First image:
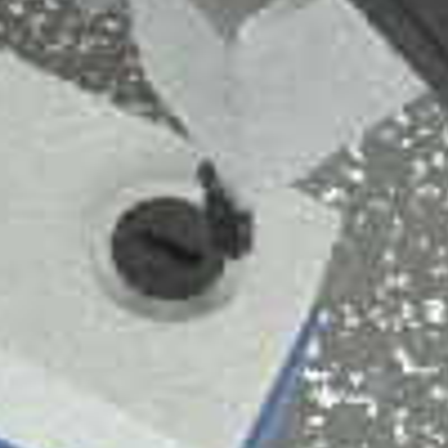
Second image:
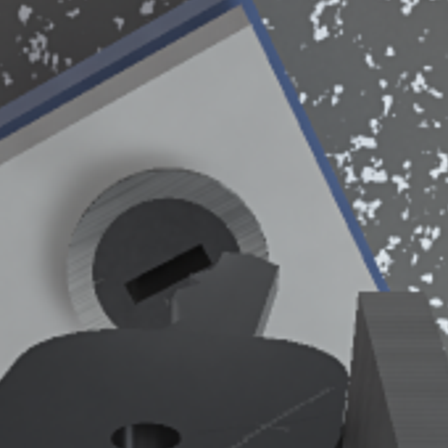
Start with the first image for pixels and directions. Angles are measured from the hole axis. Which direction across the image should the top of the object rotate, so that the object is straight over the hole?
Right

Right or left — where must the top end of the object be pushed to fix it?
It must be pushed to the right.

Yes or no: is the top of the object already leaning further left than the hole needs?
yes

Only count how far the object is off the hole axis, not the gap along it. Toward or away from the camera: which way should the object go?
Away from the camera

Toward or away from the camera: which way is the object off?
Toward the camera

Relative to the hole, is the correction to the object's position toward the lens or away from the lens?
Away from the lens

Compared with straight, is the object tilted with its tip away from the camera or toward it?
It's tilted with its tip toward the camera.

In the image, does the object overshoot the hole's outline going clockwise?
Yes.

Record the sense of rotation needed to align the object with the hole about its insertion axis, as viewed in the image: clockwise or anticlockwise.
anticlockwise

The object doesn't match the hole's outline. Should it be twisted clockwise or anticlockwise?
anticlockwise

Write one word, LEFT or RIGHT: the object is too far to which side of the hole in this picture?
RIGHT

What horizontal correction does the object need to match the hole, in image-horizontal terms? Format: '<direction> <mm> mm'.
left 6 mm

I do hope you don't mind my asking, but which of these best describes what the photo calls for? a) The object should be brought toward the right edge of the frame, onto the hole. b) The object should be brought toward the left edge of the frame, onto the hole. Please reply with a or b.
b
